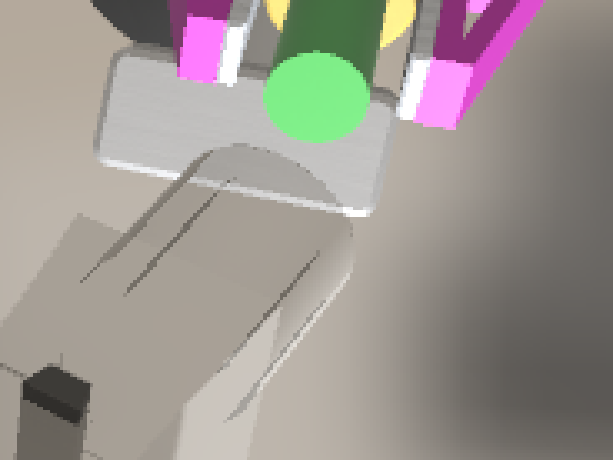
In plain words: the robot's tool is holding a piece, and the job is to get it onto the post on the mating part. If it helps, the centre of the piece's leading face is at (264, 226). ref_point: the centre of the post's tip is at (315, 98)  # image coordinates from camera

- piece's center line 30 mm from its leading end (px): (100, 414)
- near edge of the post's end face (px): (326, 53)
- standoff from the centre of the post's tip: 21 mm
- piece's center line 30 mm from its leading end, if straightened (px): (216, 415)
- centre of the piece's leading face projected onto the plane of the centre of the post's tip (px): (290, 122)

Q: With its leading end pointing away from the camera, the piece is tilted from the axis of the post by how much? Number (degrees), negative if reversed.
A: -9

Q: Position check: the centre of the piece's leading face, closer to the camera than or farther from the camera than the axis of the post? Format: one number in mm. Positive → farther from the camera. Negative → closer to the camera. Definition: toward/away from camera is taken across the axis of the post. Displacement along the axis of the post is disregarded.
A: +3

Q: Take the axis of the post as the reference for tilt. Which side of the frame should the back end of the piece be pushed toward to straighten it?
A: Right

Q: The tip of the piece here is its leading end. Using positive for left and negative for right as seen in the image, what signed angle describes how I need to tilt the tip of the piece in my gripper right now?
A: 18°
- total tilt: 20 degrees
